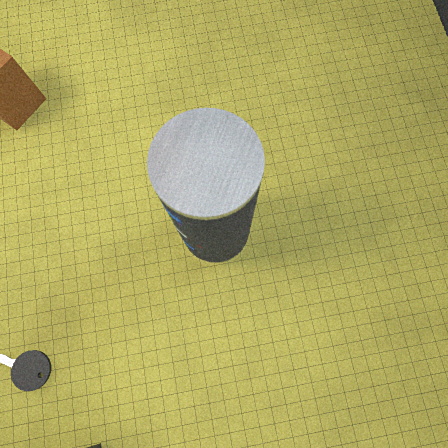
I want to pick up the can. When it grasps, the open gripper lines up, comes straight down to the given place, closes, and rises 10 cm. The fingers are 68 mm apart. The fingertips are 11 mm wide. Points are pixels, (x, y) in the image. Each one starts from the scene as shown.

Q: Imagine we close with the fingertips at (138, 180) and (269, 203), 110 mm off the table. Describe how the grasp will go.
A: It's held firmly, and lifts cleanly.

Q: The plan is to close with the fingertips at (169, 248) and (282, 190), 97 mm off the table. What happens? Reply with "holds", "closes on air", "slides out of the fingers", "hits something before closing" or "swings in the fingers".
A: holds

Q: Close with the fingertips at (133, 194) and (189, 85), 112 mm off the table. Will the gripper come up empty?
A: Yes

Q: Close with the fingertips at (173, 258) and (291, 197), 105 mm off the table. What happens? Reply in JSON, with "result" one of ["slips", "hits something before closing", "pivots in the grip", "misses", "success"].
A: {"result": "slips"}

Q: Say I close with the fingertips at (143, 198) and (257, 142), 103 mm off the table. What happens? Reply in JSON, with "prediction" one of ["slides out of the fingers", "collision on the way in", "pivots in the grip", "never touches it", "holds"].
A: {"prediction": "holds"}
